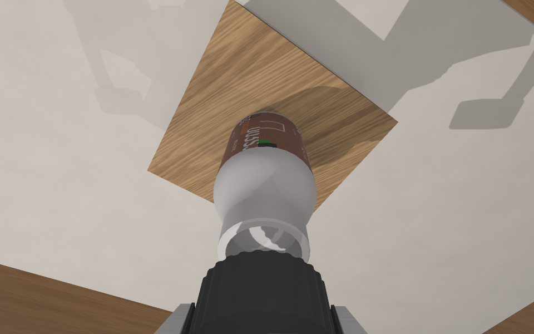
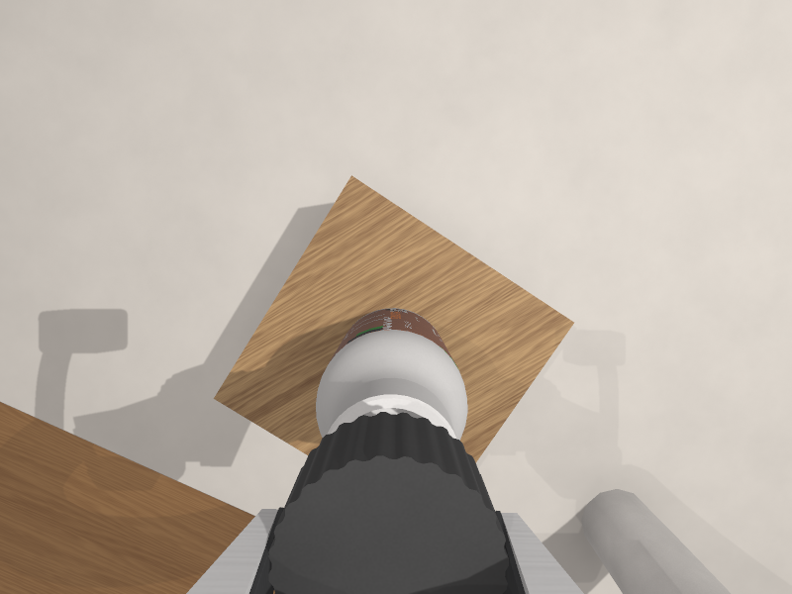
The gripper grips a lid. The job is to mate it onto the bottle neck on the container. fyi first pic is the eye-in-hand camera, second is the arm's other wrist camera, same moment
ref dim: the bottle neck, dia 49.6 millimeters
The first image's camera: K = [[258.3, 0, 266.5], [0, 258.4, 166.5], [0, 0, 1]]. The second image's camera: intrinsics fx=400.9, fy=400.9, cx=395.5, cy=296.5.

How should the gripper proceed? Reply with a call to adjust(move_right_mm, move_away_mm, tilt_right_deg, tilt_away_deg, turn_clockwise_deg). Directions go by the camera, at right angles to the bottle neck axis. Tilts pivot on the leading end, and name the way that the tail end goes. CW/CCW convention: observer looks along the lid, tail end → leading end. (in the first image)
adjust(-0.1, 0.0, 0, 0, 0)

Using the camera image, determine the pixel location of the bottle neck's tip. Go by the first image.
(263, 255)

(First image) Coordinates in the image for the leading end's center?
(263, 294)

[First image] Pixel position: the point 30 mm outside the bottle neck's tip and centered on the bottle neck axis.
(262, 310)

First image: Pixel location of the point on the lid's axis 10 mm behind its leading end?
(262, 315)

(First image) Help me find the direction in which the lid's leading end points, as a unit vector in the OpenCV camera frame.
[0.00, -0.49, 0.87]

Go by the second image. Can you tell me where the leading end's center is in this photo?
(389, 503)

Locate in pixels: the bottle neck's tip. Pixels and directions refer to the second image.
(390, 463)

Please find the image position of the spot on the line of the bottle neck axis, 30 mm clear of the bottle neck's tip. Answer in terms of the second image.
(390, 520)

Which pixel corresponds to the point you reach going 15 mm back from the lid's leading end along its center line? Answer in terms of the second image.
(389, 539)

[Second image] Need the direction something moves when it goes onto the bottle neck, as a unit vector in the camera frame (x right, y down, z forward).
[0.00, -0.11, 0.99]

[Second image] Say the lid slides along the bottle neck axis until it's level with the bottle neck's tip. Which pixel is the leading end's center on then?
(390, 463)

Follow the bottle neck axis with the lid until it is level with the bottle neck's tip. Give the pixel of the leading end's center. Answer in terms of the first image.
(263, 255)
